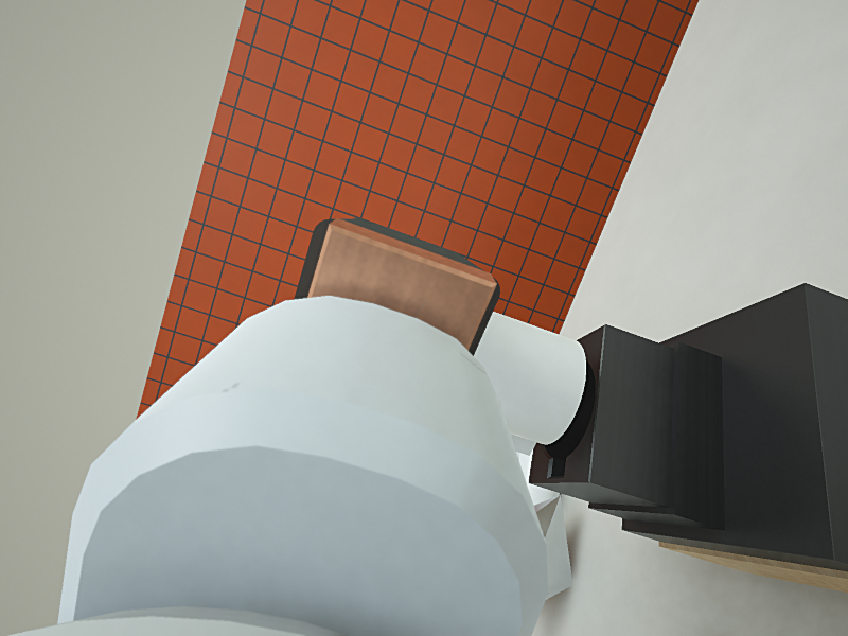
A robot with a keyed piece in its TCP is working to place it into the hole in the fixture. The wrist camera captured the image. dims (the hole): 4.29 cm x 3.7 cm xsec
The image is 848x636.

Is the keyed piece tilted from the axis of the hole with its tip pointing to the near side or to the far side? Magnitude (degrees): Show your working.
If it were straight, the keyed piece would be seen about 65° from end-on
It's seen about 66° from end-on
Its back end leans 66 - 65 = 1° to the far side, so its tip points to the near side
Answer: near side, 1°

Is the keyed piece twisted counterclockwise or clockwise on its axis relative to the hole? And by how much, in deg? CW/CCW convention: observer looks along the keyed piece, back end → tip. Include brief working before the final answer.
Across its tip, its midline runs from (530, 440) to (584, 336)
Matched to the hole, that would run from (546, 453) to (564, 334)
So it's rolled about 42° clockwise
Answer: clockwise, 42°

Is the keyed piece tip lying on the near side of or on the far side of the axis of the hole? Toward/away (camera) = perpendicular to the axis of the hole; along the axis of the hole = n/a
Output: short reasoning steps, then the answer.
Tip at (556, 390), hole at (564, 407)
Gap along the axis ≈ 10.1 mm
Pushed straight in, it lands at (582, 399)
Its miss has a component of 15.7 px to the near side
Scale that way ≈ 1.38 px/mm
Offset = 15.7 / 1.38 = 11.4 mm
Answer: near side
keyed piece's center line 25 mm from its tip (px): (488, 367)
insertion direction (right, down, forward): [0.94, 0.32, 0.11]
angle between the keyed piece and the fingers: 91°
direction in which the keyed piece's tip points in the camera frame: [0.94, 0.33, 0.09]
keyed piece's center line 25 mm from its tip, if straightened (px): (488, 368)
